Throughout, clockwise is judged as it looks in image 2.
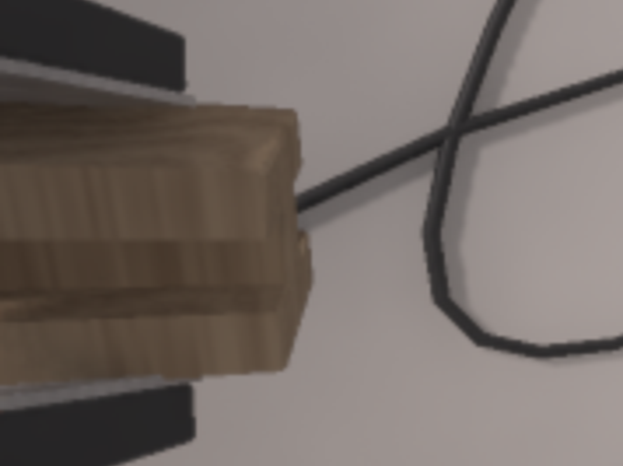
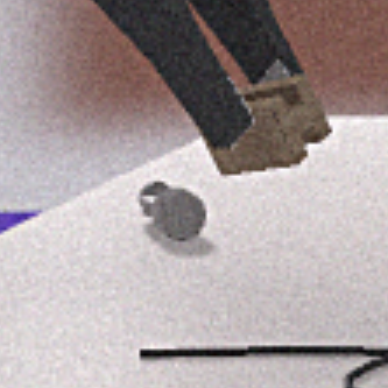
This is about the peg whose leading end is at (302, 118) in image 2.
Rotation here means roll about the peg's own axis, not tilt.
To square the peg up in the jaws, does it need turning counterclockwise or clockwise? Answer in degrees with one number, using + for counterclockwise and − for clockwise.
-24
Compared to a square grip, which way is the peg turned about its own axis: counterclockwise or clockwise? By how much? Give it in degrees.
24° counterclockwise
